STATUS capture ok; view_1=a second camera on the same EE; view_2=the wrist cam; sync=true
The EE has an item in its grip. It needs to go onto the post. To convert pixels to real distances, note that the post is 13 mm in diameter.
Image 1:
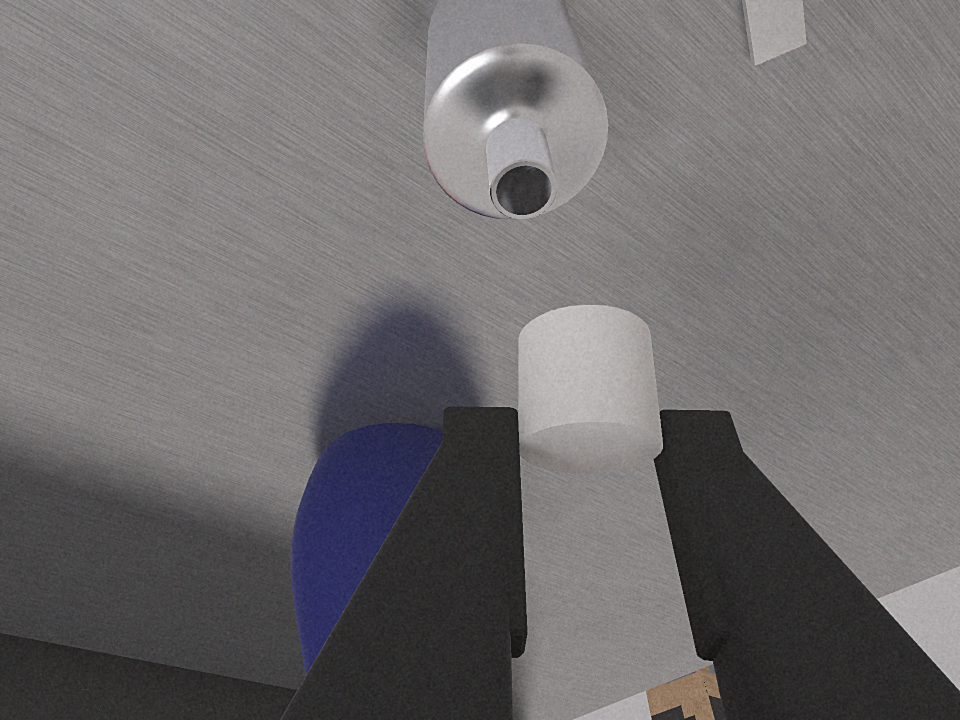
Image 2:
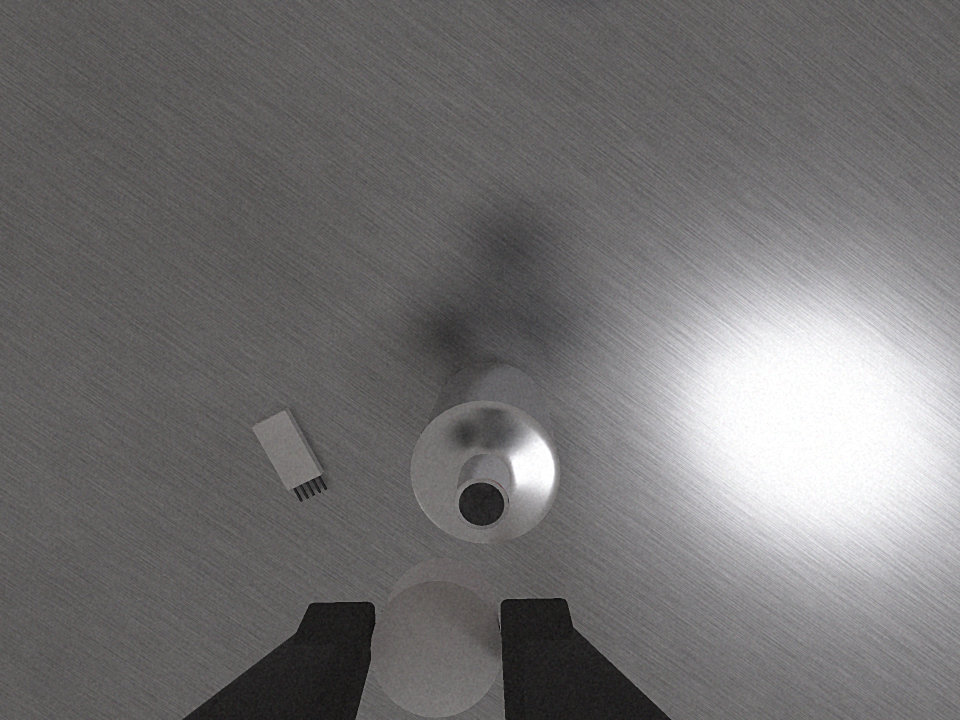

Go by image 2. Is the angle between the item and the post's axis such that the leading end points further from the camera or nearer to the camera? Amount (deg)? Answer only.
17 degrees further
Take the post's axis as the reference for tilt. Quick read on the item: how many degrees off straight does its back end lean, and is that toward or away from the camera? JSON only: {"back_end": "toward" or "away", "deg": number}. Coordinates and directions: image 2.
{"back_end": "toward", "deg": 17}
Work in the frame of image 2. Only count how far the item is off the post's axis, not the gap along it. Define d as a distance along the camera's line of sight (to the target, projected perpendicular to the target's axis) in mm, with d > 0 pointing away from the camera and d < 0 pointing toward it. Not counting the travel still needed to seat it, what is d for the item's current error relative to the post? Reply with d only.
2
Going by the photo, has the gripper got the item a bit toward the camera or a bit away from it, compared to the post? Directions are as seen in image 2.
A bit away from the camera, 2 mm.
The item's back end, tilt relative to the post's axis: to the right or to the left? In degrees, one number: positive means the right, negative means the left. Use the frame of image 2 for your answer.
+1
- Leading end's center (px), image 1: [583, 339]
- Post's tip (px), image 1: [523, 191]
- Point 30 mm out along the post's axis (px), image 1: [540, 290]
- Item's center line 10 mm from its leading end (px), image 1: [586, 402]
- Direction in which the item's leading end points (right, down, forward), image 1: [0.03, -0.88, 0.48]
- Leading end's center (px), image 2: [441, 614]
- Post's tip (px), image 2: [481, 504]
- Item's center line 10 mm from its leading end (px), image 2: [438, 633]
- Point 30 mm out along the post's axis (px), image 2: [474, 567]
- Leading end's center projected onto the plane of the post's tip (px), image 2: [461, 510]
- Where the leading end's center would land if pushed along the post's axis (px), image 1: [549, 183]
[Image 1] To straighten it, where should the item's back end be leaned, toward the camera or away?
It should be leaned toward the camera.
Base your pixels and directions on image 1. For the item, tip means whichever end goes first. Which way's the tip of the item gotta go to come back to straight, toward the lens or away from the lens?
Away
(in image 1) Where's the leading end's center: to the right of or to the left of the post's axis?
Right
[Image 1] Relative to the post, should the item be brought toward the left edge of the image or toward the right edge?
It should be brought toward the left edge.
